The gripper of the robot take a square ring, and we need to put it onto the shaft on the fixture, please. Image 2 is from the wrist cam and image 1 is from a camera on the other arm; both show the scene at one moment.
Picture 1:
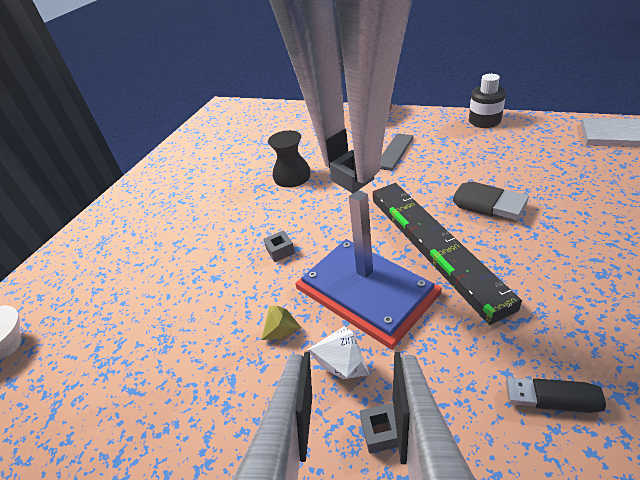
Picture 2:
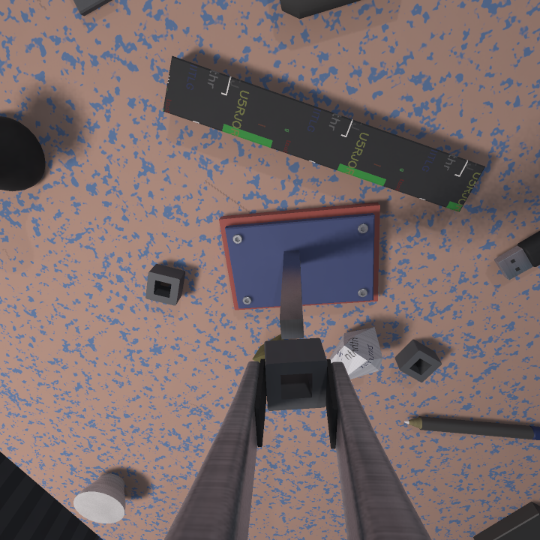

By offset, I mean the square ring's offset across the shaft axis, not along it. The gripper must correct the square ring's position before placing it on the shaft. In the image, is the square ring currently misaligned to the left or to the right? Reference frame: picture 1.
To the left

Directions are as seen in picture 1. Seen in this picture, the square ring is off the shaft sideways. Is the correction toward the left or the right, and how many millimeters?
Toward the right, 2.3 mm

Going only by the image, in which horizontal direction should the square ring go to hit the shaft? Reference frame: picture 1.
Rightward

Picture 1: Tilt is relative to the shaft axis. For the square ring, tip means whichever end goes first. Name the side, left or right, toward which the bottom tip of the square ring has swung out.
left

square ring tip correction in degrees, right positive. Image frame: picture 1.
5

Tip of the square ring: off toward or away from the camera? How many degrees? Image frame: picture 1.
Away, 4°

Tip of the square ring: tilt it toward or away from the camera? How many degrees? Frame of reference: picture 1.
Toward, 4°

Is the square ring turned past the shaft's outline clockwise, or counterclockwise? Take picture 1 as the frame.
clockwise

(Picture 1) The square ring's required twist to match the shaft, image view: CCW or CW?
CCW

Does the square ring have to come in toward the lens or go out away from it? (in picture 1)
out
